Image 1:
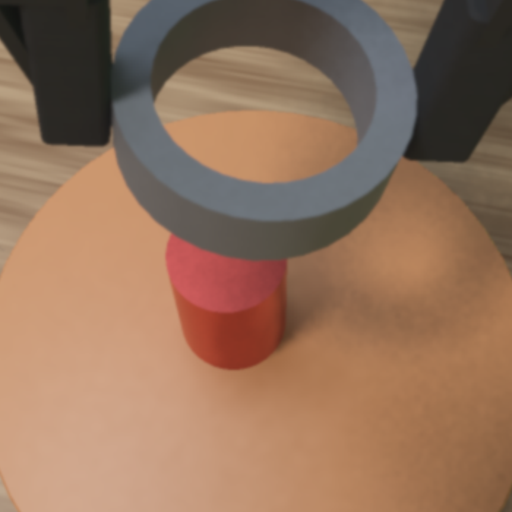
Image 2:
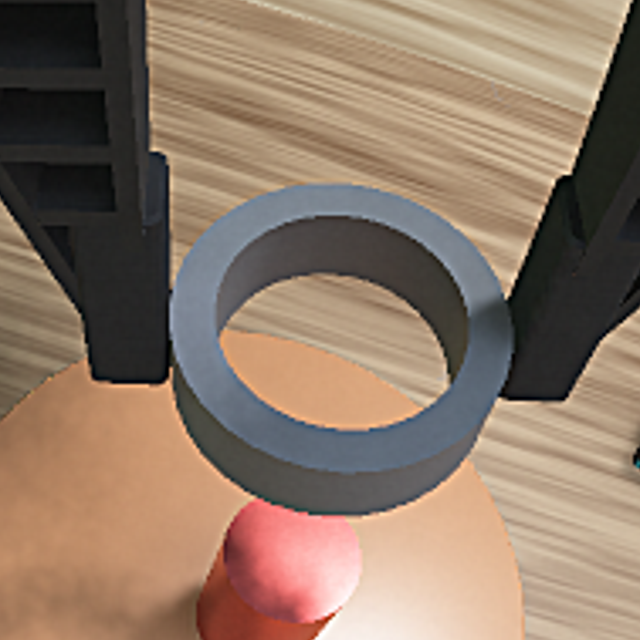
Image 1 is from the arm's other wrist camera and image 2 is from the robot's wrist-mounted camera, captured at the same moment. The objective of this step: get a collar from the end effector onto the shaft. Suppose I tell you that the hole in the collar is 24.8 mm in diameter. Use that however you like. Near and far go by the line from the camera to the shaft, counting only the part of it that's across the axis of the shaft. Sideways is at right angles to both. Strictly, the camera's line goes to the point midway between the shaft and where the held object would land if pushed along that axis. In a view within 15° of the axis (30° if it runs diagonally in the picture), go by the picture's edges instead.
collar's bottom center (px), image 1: (253, 131)
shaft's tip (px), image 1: (226, 254)
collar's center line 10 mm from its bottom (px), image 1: (263, 85)
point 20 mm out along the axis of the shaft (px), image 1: (219, 198)
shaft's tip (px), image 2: (293, 555)
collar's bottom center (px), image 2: (331, 370)
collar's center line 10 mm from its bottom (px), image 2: (342, 318)
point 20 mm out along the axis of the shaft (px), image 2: (326, 500)
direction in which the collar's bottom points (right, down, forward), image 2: [-0.03, 0.50, 0.87]
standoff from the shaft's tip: 44.6 mm
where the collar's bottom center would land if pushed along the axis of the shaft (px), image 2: (256, 527)
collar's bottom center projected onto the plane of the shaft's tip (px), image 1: (259, 276)

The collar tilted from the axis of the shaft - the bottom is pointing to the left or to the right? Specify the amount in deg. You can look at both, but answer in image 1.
left, 7°

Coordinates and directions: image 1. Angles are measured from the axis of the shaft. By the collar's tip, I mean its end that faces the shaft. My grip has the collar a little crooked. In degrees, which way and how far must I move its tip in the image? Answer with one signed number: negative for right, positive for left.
-7°

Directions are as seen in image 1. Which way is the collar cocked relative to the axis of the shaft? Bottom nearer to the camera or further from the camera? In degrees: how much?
further, 1°

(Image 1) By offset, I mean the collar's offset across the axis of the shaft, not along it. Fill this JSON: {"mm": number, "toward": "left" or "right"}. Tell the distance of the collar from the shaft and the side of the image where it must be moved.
{"mm": 5.0, "toward": "left"}

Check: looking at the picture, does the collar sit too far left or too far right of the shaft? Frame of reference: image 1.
Too far right

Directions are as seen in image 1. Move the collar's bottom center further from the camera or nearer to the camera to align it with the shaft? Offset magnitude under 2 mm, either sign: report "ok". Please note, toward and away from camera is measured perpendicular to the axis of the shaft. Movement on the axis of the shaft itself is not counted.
further

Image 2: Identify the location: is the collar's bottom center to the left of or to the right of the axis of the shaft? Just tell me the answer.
left

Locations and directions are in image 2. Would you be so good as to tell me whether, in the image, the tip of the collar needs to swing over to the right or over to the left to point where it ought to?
It needs to swing 7° over to the left.

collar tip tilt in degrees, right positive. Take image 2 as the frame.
7
